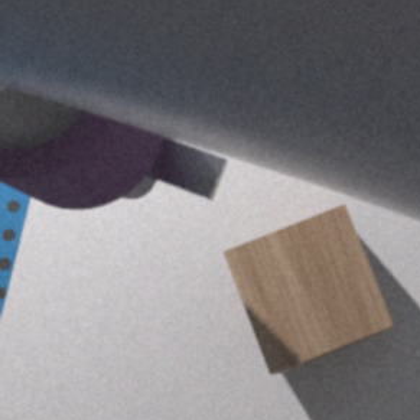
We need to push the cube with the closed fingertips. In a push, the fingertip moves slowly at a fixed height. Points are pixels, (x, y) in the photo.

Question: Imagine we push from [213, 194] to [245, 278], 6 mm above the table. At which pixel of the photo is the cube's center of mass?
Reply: [311, 293]

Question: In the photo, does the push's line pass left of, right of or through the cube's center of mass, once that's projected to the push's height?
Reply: Left of it

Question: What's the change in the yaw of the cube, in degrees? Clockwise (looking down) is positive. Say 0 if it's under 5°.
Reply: -34
